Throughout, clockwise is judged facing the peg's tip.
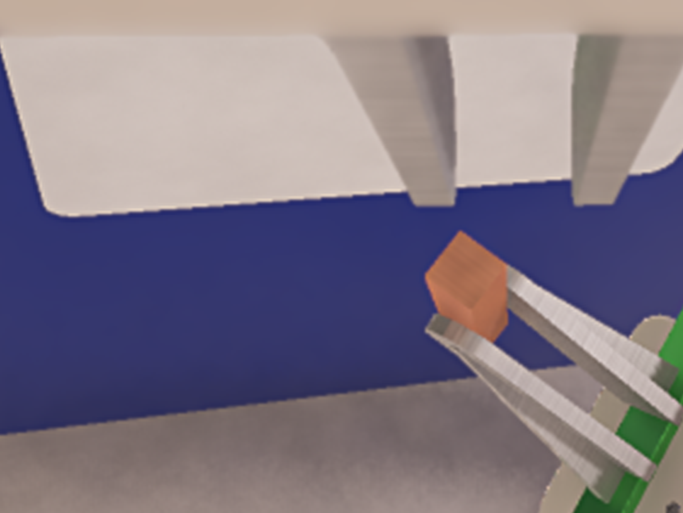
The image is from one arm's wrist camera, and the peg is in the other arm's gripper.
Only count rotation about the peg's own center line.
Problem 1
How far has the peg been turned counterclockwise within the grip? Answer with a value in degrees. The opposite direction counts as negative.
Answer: -7
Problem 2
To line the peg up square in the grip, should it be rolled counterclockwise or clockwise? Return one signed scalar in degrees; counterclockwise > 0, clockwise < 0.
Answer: 7
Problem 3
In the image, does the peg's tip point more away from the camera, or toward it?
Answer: Toward
